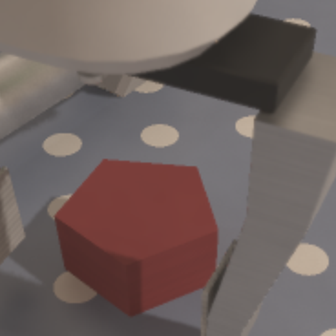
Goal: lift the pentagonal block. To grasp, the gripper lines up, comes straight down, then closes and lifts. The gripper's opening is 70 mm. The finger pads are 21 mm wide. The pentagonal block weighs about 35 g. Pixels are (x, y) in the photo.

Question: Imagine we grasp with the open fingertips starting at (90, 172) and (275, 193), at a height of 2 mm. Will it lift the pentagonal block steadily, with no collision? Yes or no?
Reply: No
